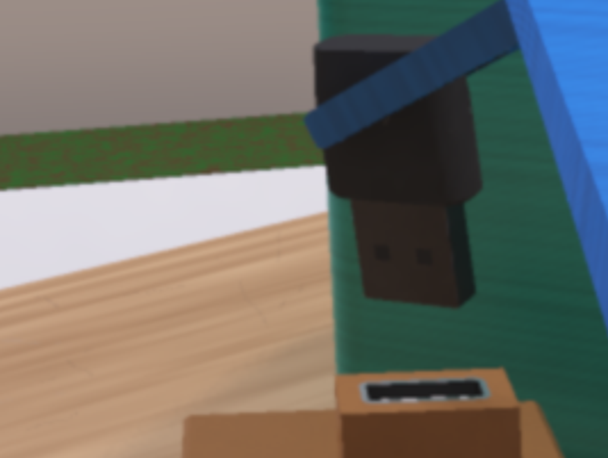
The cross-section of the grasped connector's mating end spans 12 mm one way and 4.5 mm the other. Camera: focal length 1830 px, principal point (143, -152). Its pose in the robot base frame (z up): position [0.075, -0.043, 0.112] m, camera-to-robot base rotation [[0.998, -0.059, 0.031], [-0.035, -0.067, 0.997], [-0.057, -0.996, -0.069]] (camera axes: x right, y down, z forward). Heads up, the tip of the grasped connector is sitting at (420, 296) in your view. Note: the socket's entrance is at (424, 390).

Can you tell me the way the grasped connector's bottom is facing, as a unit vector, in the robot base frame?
[0.10, 0.04, -0.99]
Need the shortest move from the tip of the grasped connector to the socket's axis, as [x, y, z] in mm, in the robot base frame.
[-0.2, -0.7, 0.0]
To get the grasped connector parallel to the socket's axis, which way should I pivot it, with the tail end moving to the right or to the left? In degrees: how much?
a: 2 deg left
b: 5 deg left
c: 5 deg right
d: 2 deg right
c
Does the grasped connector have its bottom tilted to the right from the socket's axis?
Yes
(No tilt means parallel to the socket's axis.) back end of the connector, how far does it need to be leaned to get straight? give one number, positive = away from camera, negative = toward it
+3°
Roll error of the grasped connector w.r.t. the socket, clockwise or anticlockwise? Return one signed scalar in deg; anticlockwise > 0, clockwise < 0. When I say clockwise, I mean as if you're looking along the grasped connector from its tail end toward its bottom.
-35
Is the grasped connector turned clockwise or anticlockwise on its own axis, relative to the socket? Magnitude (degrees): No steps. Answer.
35 deg clockwise
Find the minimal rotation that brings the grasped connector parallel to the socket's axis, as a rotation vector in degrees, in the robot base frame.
[-3, 6, 0]
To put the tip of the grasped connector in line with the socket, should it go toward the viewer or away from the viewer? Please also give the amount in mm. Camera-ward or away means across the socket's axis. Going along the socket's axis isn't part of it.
0.7 mm toward
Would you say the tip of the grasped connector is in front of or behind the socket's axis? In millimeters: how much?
0.7 mm behind
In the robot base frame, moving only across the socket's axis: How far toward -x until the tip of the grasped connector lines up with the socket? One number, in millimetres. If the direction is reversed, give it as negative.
+0.2
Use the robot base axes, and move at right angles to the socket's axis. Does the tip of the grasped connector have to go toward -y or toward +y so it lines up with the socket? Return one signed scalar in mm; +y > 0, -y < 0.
-0.7
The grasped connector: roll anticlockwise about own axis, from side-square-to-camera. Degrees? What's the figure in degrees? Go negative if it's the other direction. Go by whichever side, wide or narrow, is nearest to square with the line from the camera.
-32
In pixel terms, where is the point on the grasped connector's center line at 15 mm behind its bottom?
(401, 166)
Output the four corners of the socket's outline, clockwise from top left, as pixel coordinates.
(364, 384), (478, 379), (485, 397), (368, 401)
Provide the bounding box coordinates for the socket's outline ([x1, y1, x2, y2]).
[364, 379, 485, 401]
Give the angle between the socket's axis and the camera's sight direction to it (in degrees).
69
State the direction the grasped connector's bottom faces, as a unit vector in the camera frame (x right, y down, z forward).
[0.15, 0.98, 0.12]
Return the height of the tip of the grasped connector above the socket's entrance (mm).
10.4
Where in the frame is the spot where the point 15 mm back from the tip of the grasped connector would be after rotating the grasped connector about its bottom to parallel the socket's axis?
(413, 163)
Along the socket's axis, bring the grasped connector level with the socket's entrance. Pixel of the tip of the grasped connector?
(424, 388)
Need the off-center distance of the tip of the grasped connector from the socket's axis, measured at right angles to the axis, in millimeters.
0.7
